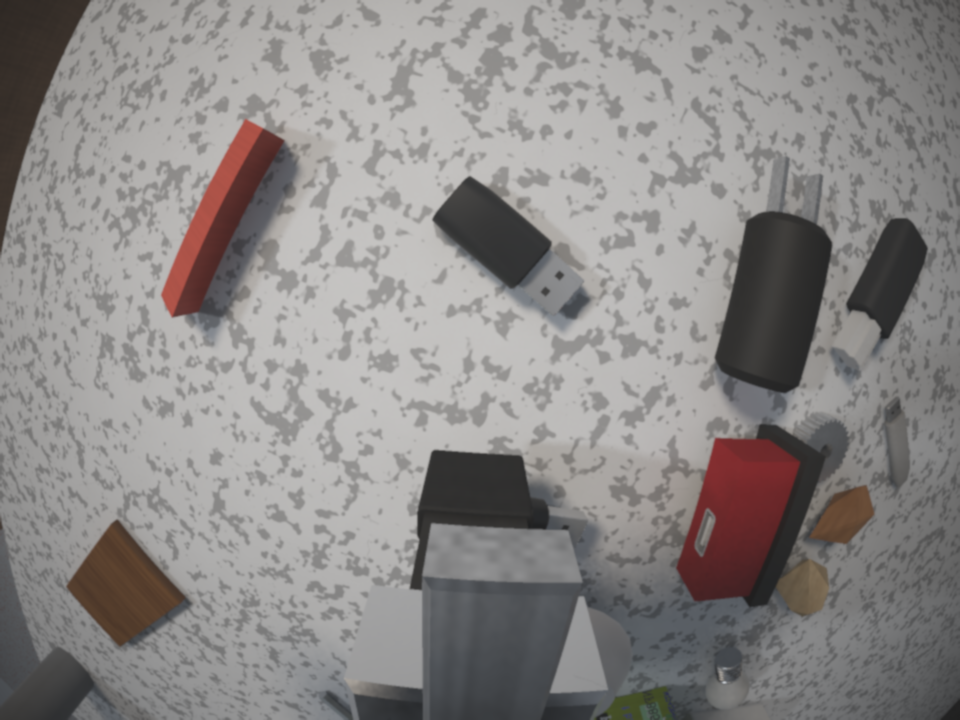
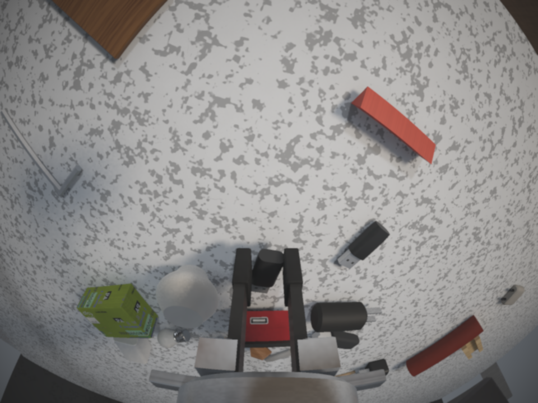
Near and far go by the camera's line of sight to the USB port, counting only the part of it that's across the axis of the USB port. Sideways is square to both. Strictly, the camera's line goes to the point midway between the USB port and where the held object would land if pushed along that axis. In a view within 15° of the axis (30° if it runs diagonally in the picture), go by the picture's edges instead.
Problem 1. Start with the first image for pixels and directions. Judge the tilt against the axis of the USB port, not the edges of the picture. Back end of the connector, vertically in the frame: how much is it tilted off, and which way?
4°, up
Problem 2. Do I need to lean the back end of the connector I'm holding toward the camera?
No.
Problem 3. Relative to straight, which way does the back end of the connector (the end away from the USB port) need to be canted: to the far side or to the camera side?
Far side
